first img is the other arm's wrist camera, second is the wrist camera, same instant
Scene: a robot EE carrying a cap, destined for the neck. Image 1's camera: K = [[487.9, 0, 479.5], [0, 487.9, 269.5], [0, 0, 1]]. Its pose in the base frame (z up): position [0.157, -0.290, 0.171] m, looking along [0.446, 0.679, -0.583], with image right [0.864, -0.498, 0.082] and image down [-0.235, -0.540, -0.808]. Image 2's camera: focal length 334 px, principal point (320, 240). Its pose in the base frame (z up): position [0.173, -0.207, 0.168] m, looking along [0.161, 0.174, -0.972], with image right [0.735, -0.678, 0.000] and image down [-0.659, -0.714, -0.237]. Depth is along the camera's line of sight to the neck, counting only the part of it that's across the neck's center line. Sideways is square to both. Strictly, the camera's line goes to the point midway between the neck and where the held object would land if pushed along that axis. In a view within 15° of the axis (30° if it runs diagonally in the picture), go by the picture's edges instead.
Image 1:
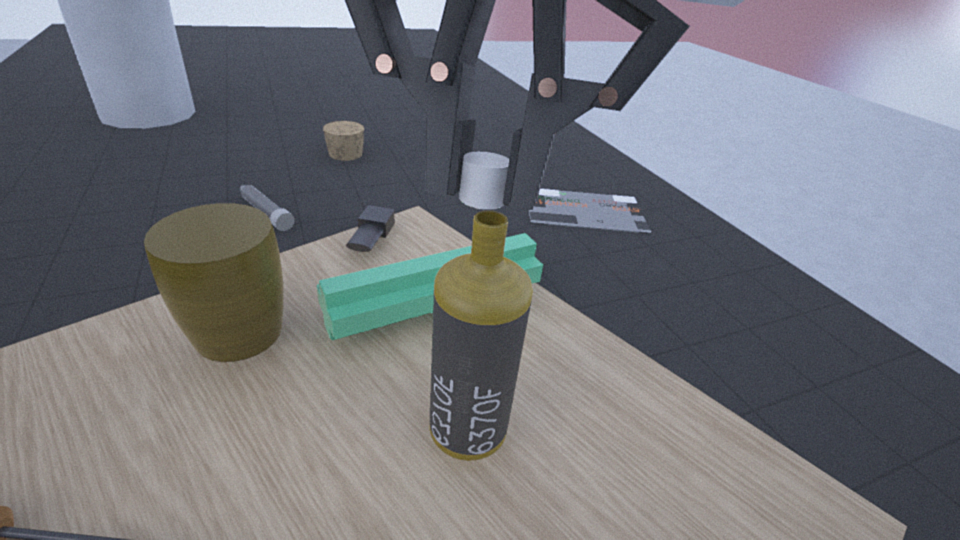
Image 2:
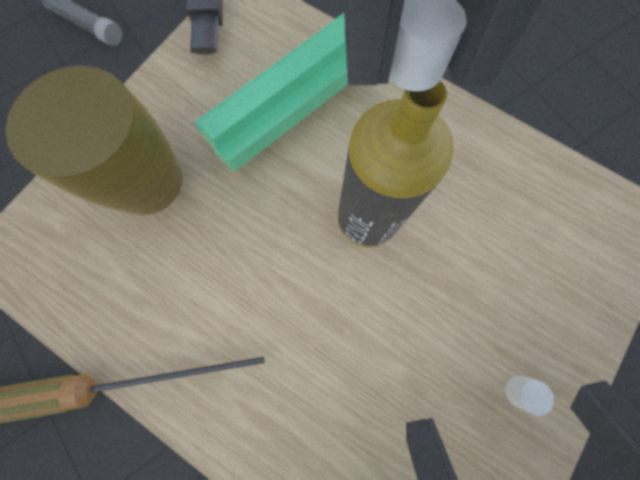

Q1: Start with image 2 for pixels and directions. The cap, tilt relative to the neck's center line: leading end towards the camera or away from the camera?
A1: towards

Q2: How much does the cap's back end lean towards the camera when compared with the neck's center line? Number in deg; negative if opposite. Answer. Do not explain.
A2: -5.5

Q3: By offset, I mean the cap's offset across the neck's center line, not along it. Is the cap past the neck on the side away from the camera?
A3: Yes
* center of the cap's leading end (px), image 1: (482, 200)
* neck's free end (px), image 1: (491, 218)
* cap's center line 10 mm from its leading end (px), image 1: (486, 168)
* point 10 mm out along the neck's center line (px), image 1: (494, 187)
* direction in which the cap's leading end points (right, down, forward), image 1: [-0.13, 0.85, 0.51]
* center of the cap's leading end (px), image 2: (412, 67)
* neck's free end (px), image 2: (426, 92)
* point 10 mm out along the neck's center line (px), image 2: (441, 60)
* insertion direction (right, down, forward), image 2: [0.00, 0.24, 0.97]
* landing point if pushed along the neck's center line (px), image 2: (408, 77)
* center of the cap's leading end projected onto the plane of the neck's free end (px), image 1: (481, 209)

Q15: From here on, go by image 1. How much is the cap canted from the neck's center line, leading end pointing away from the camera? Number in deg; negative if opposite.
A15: -5.1

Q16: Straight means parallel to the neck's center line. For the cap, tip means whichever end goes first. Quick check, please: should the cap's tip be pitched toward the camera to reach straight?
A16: No

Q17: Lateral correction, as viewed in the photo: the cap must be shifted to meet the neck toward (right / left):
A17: Right

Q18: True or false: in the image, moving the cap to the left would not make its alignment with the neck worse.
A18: False
